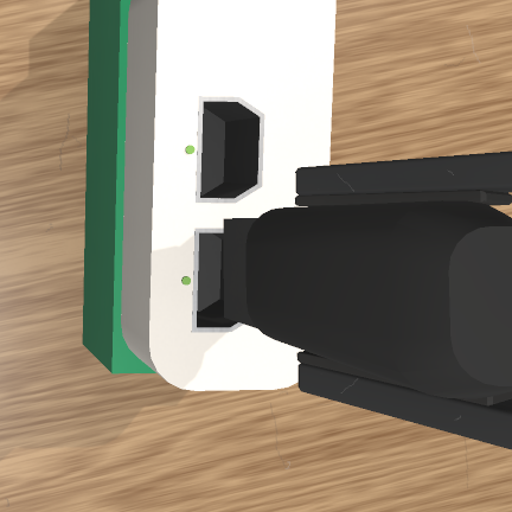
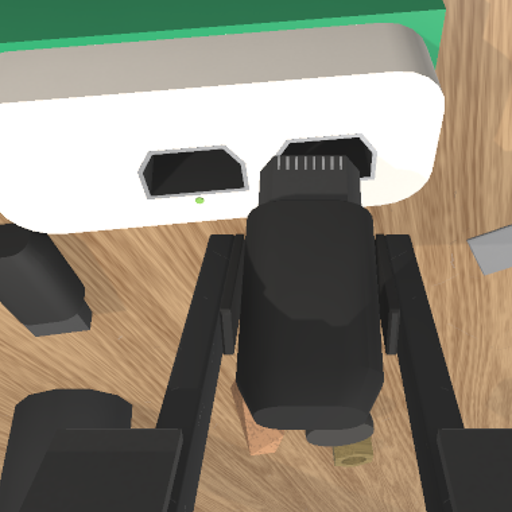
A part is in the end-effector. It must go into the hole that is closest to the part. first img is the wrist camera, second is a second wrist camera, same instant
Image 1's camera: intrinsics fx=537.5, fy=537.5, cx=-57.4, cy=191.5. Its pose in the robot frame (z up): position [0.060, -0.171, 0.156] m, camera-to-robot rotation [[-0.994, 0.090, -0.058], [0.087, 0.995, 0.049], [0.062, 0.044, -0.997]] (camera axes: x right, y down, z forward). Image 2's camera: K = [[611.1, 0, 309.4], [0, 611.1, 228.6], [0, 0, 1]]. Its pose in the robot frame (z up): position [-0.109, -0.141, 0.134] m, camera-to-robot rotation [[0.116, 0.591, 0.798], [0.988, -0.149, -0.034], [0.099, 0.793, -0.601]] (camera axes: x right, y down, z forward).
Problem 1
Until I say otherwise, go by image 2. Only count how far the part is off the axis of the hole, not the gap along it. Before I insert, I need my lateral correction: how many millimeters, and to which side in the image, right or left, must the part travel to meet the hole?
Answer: 3.6 mm, right
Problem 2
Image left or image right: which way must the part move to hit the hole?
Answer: Image right
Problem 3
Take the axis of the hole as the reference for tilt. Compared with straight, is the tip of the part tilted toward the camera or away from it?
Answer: The tip is tilted 3.1° toward the camera.
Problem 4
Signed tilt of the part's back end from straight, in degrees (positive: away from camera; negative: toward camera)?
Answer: +3.1°
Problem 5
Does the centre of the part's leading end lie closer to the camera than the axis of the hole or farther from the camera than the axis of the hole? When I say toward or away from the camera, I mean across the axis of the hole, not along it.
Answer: Closer
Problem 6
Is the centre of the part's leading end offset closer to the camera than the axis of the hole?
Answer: Yes
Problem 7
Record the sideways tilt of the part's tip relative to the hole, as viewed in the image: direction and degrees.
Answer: Right, 6.0°
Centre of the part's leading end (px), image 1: [252, 268]
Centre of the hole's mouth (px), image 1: [226, 280]
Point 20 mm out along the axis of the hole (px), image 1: [288, 302]
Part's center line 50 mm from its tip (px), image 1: [486, 302]
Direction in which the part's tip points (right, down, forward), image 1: [0.00, 0.06, 1.00]
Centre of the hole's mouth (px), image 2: [324, 161]
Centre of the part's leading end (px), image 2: [309, 174]
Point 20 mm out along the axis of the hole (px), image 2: [335, 232]
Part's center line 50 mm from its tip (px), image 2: [309, 404]
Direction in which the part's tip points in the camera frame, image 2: [0.00, -0.83, 0.55]
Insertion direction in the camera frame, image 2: [-0.10, -0.79, 0.60]
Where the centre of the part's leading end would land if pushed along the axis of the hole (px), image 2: [307, 155]
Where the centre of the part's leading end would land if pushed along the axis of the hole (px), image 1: [236, 263]
